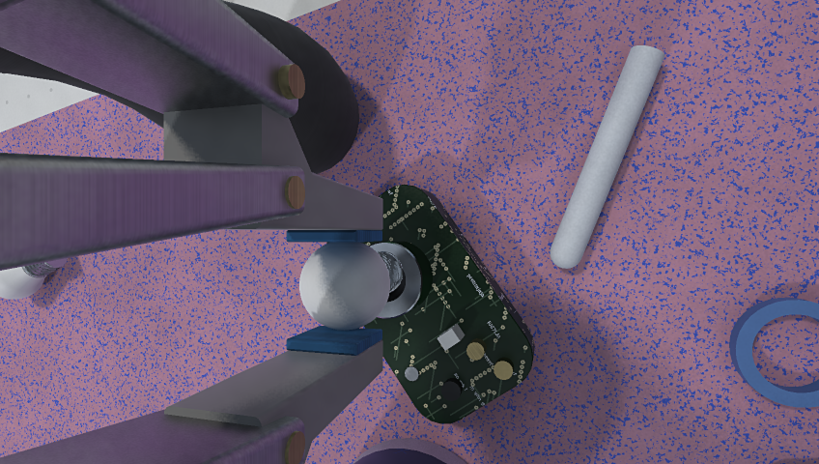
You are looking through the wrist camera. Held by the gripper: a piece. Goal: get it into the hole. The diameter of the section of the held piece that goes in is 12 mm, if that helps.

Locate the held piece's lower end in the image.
(383, 272)
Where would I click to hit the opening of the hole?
(384, 280)
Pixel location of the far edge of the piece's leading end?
(365, 277)
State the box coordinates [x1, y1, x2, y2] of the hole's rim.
[364, 258, 405, 301]
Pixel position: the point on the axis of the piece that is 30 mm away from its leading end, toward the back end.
(335, 287)
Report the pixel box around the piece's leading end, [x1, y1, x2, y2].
[364, 251, 403, 292]
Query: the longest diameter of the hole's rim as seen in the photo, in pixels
44 px
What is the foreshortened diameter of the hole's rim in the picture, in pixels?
41 px
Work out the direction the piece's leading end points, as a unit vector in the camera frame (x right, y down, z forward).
[0.30, -0.03, 0.95]
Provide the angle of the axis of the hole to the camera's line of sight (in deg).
20°
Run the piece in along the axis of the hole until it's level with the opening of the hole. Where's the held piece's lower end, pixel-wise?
(395, 269)
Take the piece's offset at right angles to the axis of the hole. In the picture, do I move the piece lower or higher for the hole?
Move it lower in the picture.
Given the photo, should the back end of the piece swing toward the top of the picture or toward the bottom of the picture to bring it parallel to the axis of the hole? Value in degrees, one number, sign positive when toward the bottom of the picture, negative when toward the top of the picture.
-2
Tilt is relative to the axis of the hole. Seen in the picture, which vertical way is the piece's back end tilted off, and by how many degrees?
Down, 2°
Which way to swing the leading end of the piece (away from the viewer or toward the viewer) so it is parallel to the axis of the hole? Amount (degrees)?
away, 1°
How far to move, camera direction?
4.2 mm away from the camera.
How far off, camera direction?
4.2 mm too close to the camera.
